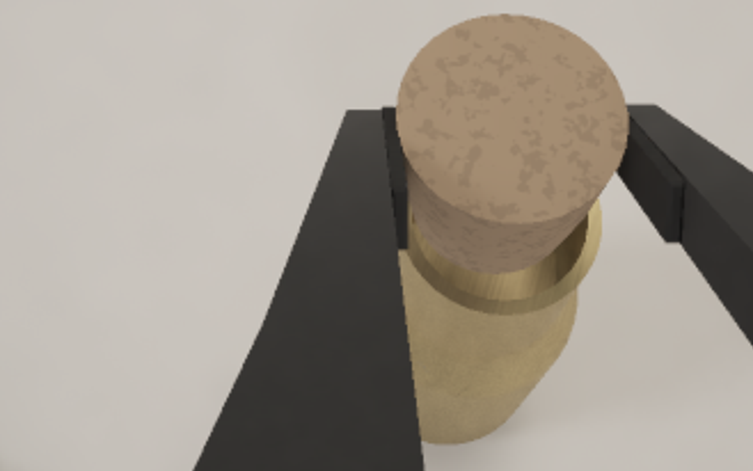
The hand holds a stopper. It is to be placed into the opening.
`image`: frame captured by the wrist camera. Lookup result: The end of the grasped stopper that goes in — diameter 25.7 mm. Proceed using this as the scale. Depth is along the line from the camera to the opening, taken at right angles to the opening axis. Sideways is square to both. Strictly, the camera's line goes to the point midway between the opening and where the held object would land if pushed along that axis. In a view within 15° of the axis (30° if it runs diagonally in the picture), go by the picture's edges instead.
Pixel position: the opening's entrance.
[499, 213]
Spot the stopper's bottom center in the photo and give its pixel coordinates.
[491, 195]
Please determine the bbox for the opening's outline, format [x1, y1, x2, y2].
[411, 132, 587, 300]
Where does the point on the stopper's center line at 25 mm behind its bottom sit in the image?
[511, 117]
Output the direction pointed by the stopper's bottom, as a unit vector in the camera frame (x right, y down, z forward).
[0.00, 0.46, 0.89]
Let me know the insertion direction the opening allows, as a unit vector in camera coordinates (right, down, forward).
[-0.04, 0.44, 0.90]
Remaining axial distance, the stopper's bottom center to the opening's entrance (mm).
11.5 mm
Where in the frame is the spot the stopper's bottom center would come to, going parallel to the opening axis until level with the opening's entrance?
[481, 222]
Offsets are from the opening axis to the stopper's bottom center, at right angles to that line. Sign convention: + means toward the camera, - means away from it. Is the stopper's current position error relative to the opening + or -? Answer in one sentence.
The error is +.
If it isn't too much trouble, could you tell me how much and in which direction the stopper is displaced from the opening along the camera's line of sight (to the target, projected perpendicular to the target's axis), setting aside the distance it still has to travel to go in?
2.4 mm toward the camera
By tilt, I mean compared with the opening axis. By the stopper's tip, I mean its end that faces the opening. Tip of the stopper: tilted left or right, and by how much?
Right by 2.2°
